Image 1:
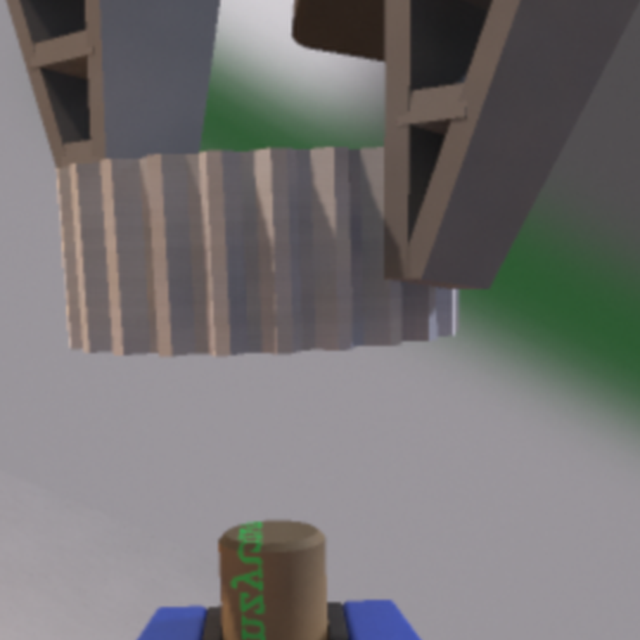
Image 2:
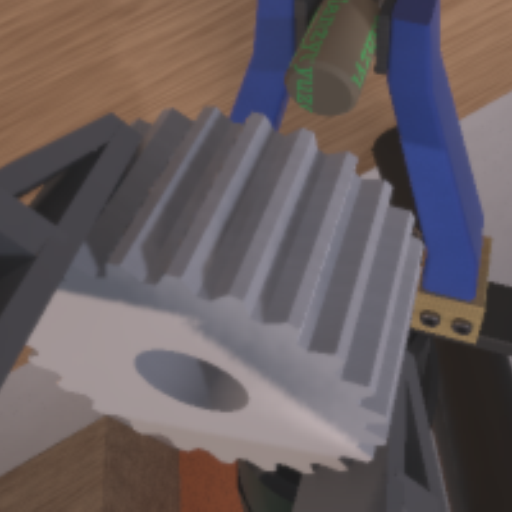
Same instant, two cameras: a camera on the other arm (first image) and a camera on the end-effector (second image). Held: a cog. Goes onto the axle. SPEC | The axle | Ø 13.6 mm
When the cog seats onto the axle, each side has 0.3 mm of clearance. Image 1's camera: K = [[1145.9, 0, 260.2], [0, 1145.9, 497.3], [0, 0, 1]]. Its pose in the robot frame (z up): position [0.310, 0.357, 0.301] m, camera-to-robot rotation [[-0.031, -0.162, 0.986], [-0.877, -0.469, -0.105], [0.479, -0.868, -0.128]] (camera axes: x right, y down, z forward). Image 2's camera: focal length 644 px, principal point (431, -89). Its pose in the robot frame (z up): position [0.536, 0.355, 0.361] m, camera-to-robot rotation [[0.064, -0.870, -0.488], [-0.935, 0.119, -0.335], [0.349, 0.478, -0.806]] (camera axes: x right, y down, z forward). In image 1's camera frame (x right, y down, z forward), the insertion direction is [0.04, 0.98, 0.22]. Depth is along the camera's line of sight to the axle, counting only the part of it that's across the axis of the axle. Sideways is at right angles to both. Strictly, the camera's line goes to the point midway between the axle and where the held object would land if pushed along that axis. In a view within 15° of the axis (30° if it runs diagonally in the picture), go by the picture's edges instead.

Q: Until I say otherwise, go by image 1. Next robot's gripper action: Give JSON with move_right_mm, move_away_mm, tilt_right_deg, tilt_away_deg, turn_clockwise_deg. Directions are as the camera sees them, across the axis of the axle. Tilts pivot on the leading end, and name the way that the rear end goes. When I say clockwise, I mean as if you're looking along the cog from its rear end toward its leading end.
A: {"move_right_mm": 0.1, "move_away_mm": 0.0, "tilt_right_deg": 0, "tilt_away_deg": 0, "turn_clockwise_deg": 0}
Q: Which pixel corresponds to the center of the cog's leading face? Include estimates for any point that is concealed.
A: (263, 336)
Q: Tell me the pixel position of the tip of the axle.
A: (271, 531)
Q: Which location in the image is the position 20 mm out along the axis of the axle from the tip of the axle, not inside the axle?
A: (265, 373)
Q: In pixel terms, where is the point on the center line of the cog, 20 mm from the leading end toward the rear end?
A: (256, 165)
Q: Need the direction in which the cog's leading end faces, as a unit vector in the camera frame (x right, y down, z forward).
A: [0.04, 0.98, 0.22]
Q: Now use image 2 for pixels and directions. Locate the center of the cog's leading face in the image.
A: (261, 222)
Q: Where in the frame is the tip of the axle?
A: (319, 92)
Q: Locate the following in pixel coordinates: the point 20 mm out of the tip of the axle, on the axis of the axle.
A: (274, 194)
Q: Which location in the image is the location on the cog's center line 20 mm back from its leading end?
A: (192, 380)
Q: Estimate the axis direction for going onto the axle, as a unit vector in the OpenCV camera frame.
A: [0.18, -0.52, 0.84]
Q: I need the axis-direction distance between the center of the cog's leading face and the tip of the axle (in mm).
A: 24 mm
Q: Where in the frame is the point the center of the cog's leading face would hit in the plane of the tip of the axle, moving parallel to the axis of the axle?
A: (318, 92)
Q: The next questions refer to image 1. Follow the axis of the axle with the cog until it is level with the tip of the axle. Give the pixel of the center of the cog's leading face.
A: (270, 531)
